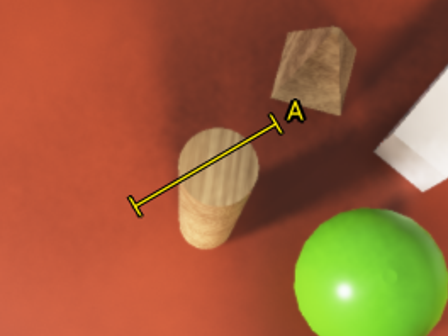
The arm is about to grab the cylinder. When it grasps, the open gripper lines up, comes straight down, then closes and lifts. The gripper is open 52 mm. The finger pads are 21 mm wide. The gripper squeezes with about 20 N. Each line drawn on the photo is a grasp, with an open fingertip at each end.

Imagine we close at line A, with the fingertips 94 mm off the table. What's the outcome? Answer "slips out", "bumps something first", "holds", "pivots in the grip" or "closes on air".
holds
